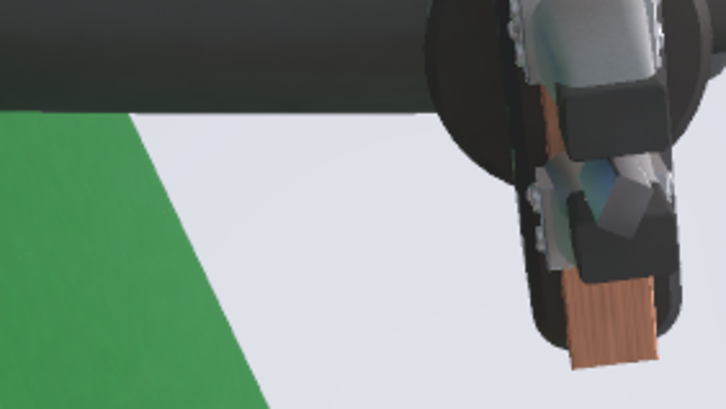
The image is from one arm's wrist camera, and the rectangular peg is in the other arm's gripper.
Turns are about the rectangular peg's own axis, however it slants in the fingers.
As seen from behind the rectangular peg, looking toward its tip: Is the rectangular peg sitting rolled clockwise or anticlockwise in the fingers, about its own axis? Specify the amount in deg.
29° anticlockwise

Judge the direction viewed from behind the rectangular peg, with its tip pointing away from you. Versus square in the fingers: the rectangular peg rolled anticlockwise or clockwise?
anticlockwise

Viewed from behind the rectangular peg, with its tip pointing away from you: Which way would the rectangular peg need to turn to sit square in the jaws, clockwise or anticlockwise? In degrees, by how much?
29° clockwise

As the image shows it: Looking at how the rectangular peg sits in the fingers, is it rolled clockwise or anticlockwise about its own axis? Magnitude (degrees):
29° clockwise
